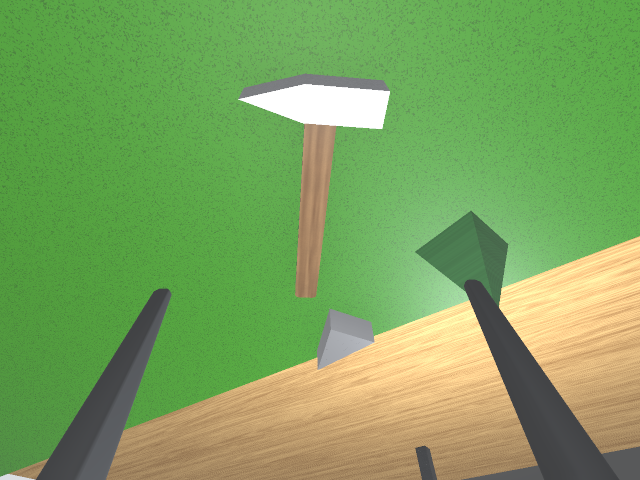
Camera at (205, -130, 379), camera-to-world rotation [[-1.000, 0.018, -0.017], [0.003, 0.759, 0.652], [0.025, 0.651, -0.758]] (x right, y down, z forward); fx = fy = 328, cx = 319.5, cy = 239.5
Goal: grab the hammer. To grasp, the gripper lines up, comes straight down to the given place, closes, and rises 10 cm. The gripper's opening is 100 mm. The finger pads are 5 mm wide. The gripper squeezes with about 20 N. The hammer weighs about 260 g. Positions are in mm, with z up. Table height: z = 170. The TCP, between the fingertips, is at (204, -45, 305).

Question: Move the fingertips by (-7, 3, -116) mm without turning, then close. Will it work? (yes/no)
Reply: no

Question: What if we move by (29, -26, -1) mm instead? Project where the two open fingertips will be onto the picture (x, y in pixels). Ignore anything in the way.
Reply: (43, 234) and (390, 225)

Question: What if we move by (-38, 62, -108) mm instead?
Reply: (298, 231) and (438, 227)

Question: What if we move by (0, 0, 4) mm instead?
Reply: (168, 300) and (469, 291)

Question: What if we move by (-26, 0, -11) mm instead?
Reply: (253, 267) and (525, 259)
